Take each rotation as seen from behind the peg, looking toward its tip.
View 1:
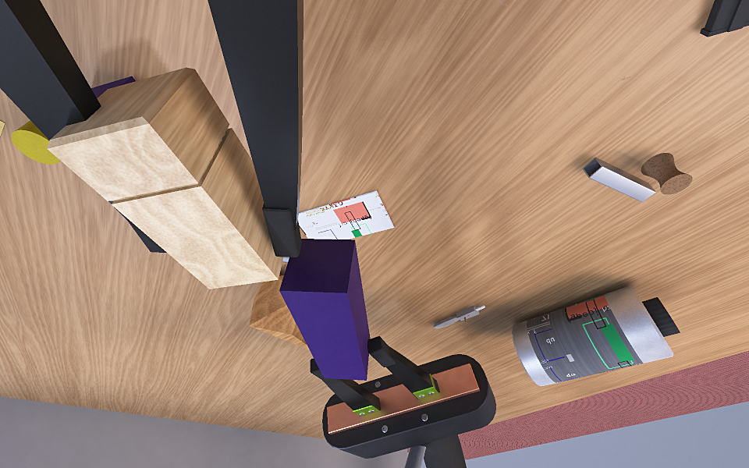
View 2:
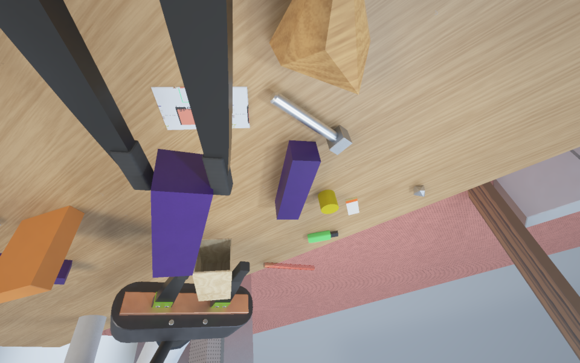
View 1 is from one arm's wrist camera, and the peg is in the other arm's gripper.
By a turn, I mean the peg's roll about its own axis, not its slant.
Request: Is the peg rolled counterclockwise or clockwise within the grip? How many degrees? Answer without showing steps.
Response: 14° counterclockwise

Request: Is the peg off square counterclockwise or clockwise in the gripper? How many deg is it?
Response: 14° counterclockwise
